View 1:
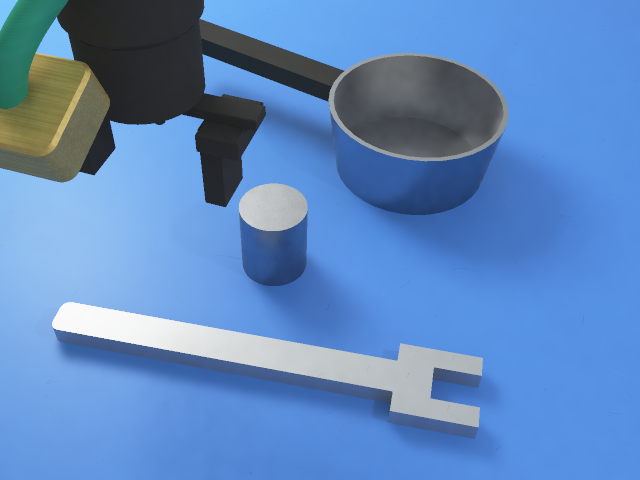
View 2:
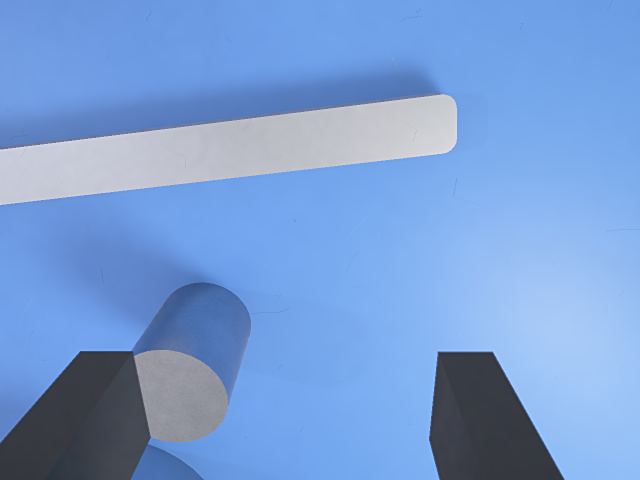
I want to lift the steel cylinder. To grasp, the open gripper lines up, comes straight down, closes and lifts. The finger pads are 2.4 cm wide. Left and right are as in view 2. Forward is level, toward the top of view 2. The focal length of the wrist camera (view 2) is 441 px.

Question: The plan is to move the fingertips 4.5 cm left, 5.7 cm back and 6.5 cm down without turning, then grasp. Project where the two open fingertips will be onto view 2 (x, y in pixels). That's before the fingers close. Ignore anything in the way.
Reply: (119, 391) and (272, 392)

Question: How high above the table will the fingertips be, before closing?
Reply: 3.0 cm

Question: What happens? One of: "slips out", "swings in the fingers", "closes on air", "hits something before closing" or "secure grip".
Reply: secure grip

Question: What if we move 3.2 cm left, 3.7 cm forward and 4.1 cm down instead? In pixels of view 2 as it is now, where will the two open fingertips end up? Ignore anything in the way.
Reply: (70, 182) and (296, 180)
